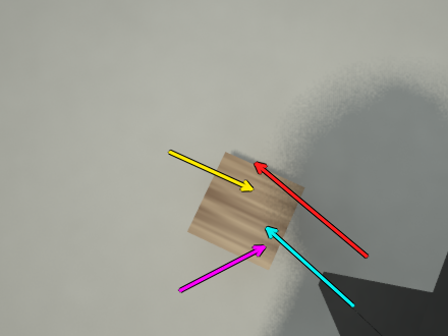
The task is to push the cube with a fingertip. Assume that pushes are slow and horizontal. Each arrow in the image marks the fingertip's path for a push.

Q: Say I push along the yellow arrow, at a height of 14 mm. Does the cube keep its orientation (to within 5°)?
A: No.
